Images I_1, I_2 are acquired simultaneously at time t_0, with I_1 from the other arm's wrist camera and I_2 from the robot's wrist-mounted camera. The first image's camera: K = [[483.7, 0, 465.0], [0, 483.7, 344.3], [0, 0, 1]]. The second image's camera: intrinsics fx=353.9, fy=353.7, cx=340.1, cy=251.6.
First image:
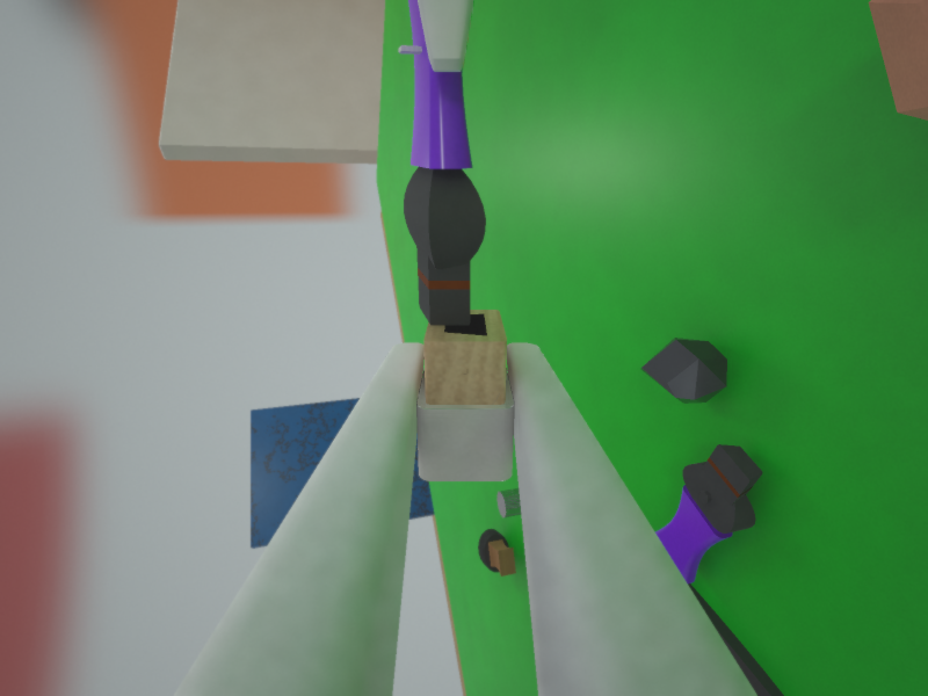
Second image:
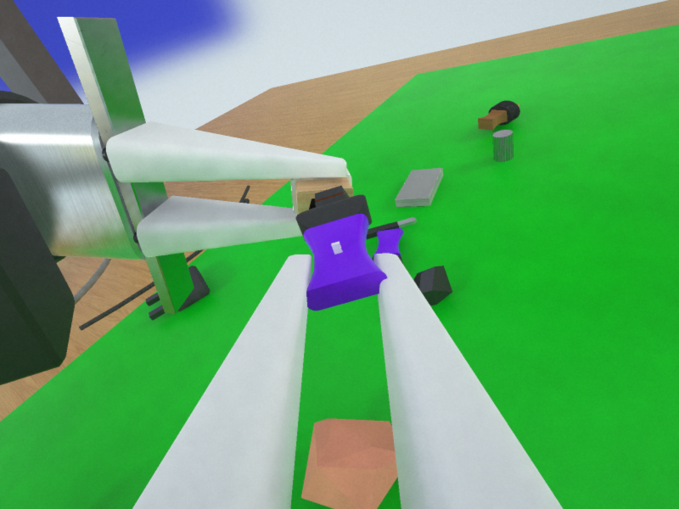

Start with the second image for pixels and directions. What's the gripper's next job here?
Tilt the held component's tail end 4° to the right, pivoting on its tip. Twist it 16° clockwise, as seen from its tail end. Shift the held component 2.7 mm to the left and 3.5 mm away from the viewer. Then guide it straight in.
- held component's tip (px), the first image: [442, 315]
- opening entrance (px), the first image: [465, 323]
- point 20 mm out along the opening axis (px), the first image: [465, 203]
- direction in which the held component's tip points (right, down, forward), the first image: [0.00, 0.93, 0.38]
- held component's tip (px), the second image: [330, 197]
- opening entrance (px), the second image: [325, 206]
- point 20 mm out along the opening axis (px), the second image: [334, 233]
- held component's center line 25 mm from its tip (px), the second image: [336, 231]
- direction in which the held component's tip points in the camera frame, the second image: [-0.09, -0.53, 0.84]
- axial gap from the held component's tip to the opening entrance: 1.1 mm
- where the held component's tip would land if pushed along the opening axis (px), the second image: [330, 195]
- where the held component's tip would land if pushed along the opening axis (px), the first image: [442, 321]
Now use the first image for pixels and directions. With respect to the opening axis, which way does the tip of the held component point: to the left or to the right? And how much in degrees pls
0°
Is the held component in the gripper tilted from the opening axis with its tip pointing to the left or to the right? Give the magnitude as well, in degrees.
0°
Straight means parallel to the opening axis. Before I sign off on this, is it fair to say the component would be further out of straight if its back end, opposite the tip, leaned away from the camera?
No
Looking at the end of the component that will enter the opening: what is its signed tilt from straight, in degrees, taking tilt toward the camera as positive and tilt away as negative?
-4°
